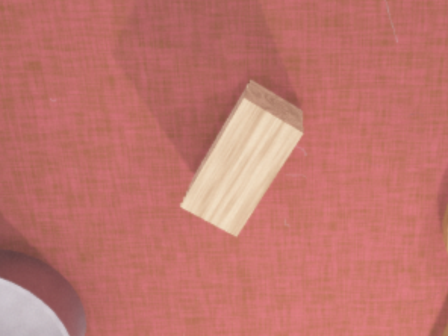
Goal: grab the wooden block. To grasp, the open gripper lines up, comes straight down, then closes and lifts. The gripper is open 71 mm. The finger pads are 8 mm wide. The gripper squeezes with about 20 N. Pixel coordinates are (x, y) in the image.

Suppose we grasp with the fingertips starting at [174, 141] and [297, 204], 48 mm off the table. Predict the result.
The fingers miss it, and close on air.
